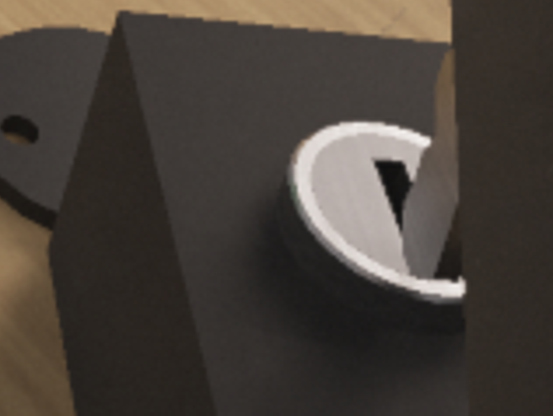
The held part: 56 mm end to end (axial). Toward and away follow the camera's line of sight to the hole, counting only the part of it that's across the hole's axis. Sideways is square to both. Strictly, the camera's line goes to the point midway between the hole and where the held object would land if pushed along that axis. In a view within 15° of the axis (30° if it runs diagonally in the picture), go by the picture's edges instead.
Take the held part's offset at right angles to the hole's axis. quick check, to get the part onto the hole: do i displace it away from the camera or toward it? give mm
away from the camera, 7 mm
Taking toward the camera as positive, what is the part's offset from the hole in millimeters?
7 mm
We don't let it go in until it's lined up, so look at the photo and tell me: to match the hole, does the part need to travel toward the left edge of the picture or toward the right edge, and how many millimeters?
Toward the left edge, 3 mm
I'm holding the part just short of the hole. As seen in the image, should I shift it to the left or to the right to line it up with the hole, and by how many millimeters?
To the left, 3 mm
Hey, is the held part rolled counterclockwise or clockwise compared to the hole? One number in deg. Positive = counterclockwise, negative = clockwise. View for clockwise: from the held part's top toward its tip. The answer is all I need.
-1.8
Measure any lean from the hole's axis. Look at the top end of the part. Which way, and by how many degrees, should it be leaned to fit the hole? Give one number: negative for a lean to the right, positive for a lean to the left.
-4.5°
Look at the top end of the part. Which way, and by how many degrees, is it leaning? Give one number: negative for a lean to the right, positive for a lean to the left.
+4.5°
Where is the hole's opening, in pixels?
(404, 204)
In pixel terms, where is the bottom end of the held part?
(419, 265)
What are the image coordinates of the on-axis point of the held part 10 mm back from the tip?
(450, 168)
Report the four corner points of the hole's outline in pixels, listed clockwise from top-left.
(371, 158), (403, 161), (439, 253), (406, 250)
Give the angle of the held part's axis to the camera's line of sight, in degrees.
46.4 degrees
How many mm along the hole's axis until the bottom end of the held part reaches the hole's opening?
1 mm
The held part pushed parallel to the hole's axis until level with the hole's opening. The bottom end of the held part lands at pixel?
(413, 277)
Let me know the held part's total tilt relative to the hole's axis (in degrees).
4.6 degrees
